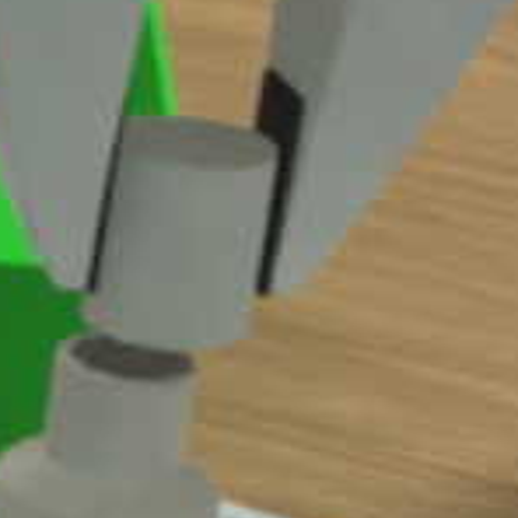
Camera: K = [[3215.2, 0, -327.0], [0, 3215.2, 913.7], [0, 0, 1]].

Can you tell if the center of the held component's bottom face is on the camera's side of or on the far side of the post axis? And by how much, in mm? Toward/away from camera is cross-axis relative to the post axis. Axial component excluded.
1.2 mm to the far side

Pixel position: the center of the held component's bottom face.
(163, 320)

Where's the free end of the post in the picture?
(127, 356)

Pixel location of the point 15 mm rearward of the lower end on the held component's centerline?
(182, 202)

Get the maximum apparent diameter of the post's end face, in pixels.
141

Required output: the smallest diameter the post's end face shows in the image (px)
49

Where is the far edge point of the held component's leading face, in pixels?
(168, 293)

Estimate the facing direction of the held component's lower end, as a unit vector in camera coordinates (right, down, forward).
[-0.07, 0.85, 0.52]

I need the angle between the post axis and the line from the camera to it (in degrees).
70

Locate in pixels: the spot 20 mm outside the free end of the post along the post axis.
(153, 200)

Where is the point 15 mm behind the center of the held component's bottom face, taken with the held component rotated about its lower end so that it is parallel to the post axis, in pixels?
(183, 202)

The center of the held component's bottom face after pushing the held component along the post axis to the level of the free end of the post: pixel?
(157, 357)

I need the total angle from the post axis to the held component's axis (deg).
1
